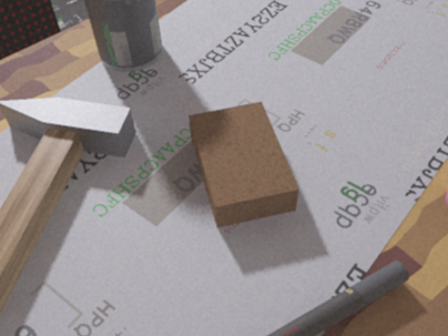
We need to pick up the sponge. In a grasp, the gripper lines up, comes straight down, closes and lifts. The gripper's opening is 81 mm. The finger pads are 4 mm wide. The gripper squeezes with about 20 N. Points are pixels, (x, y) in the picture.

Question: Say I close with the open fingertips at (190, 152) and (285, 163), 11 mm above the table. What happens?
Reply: It's held firmly, and lifts cleanly.
